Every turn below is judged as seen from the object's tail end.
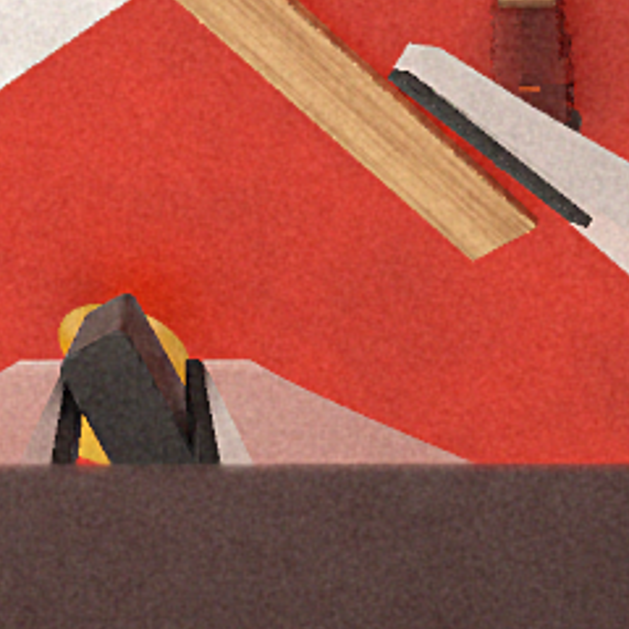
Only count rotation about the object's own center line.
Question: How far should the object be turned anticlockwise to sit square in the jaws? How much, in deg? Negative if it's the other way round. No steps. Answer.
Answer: -29

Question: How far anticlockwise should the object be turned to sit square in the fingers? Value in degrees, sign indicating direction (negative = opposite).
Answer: -29
